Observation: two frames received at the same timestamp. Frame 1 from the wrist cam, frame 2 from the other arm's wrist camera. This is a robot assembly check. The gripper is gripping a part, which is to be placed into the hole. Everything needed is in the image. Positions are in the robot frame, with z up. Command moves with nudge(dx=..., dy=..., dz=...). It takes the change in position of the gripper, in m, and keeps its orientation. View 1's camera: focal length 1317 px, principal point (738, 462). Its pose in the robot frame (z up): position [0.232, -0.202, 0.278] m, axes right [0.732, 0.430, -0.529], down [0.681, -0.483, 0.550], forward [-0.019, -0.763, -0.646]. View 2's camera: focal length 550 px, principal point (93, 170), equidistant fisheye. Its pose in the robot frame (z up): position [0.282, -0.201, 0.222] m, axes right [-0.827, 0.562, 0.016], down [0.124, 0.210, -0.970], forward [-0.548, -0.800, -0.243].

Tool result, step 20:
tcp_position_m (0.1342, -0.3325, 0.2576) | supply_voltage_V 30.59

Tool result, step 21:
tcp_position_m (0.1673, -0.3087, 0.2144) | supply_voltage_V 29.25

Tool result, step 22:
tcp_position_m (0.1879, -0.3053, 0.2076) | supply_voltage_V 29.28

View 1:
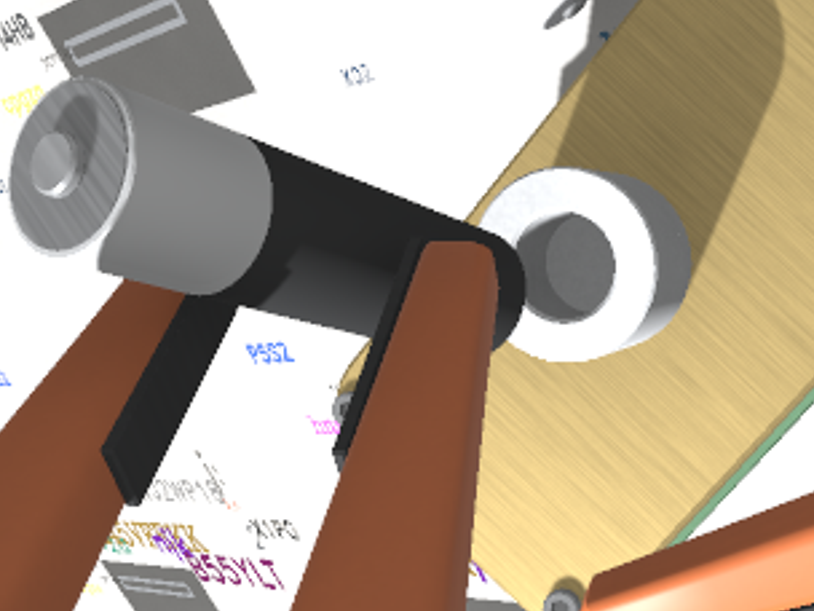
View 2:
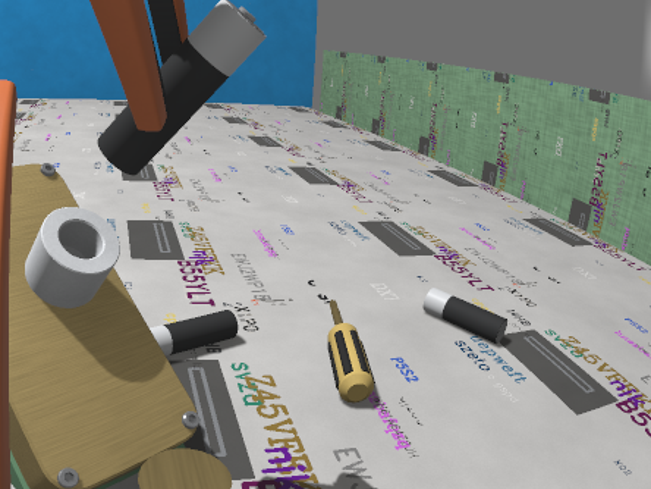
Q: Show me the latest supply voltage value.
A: 29.28 V

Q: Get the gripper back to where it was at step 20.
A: nudge(dx=-0.0537, dy=-0.0272, dz=0.0500)

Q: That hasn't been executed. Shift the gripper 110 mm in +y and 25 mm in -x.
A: nudge(dx=-0.0250, dy=0.1100, dz=0.0000)

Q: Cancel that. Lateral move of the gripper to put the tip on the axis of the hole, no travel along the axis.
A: nudge(dx=-0.0034, dy=0.0000, dz=0.0000)
